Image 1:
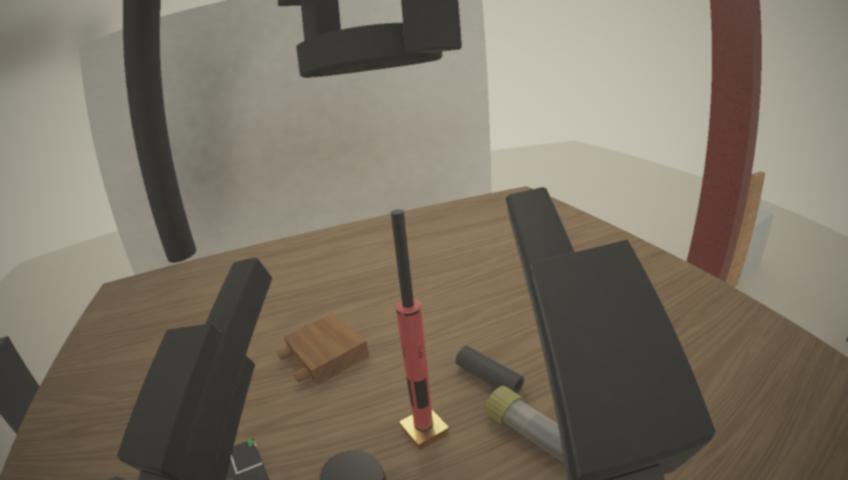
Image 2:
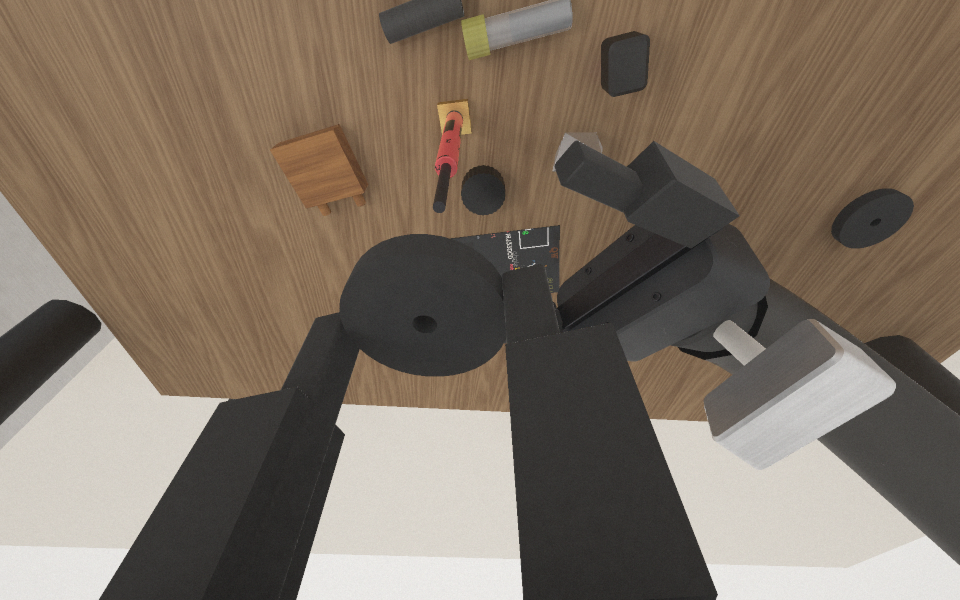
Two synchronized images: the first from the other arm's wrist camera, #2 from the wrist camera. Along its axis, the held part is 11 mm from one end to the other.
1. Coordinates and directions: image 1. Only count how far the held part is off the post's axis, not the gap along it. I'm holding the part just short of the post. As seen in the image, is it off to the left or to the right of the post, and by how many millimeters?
To the left, 3.9 mm
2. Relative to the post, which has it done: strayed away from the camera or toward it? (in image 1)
toward
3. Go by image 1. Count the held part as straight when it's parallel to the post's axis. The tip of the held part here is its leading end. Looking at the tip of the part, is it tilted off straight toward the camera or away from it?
Toward
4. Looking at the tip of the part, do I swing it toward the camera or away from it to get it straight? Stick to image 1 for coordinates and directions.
Away
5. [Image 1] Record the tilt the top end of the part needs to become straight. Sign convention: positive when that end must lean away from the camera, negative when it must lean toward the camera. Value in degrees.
-1.7°
